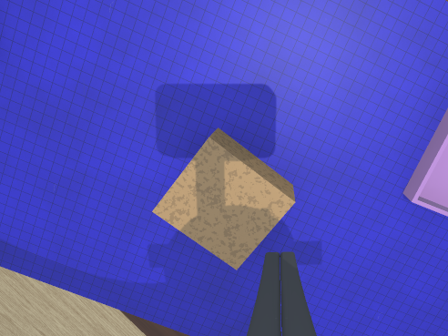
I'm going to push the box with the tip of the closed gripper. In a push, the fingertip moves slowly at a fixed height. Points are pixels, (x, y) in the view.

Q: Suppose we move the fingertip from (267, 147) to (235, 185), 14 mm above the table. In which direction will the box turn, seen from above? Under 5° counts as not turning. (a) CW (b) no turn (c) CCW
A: b
